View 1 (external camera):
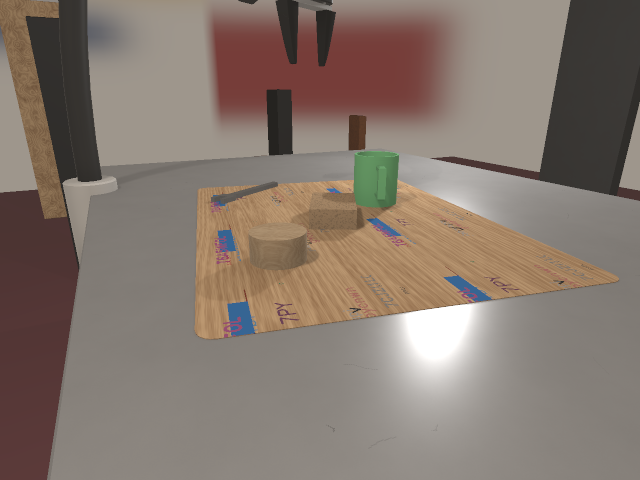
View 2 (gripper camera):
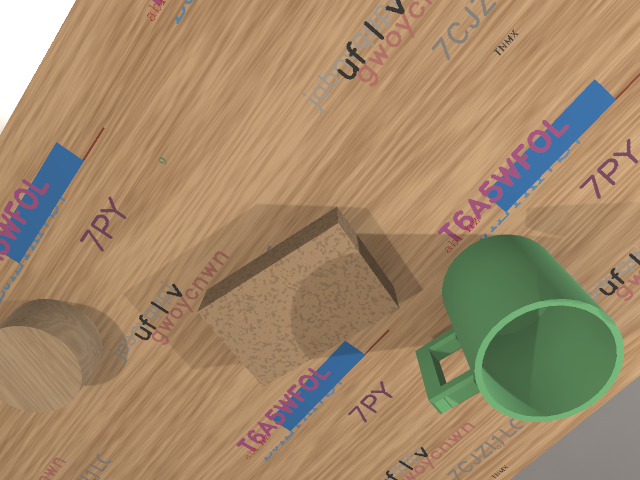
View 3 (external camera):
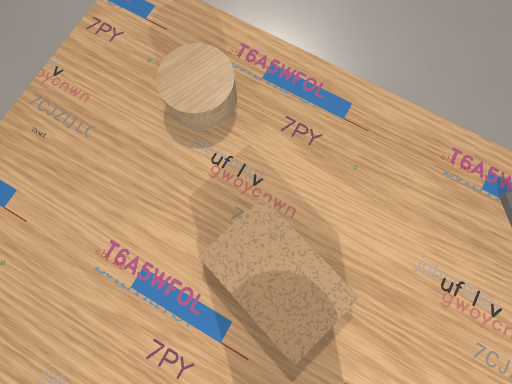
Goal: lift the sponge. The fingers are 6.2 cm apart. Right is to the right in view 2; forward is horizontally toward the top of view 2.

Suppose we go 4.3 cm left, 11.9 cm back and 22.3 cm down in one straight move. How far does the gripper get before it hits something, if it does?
About 24.5 cm
